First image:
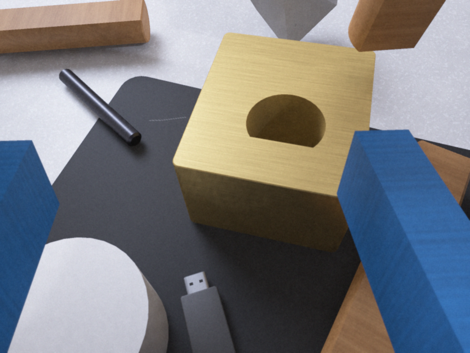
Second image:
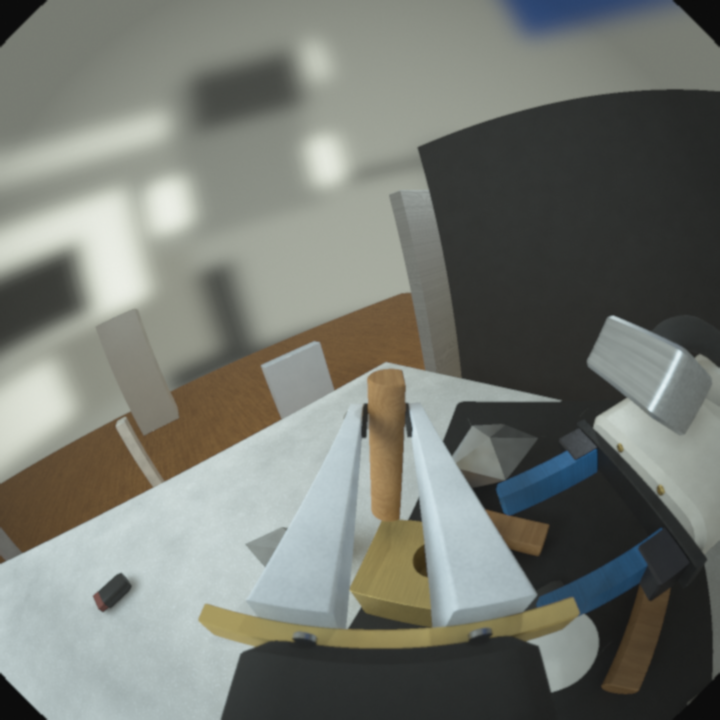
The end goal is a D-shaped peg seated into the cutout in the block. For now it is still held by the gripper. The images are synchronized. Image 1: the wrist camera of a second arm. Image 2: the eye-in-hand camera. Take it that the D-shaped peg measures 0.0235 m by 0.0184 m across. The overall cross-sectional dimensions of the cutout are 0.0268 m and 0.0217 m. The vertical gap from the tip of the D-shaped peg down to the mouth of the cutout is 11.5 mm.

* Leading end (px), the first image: (381, 36)
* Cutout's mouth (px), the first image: (285, 123)
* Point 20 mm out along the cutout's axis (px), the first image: (290, 78)
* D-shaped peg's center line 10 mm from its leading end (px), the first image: (392, 14)
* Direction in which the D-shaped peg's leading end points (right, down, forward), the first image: [-0.02, 0.37, 0.93]
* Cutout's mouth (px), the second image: (434, 558)
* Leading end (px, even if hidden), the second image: (389, 509)
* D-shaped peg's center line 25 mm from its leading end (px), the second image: (389, 482)
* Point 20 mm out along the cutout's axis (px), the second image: (432, 542)
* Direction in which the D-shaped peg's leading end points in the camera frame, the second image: [0.04, 0.95, 0.32]
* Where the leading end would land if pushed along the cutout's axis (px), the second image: (391, 519)
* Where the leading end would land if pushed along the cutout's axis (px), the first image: (372, 62)
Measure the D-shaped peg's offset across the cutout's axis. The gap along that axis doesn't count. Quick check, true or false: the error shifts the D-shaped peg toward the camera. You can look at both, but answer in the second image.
False
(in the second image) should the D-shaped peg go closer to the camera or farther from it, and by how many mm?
closer to the camera, 39.4 mm
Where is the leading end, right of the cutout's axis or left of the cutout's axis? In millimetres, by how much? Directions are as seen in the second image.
20.7 mm left
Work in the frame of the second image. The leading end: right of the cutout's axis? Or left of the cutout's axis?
Left
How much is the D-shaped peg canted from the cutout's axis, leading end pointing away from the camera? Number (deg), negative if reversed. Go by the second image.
-1.3
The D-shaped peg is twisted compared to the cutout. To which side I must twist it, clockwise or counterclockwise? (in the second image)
Clockwise
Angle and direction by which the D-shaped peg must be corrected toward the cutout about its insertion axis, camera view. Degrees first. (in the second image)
20.1° clockwise
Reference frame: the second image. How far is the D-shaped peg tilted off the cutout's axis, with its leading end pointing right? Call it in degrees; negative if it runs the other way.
-11.3
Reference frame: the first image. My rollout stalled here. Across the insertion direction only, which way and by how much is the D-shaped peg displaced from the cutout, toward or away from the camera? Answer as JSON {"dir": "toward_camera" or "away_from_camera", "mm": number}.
{"dir": "away_from_camera", "mm": 37.2}
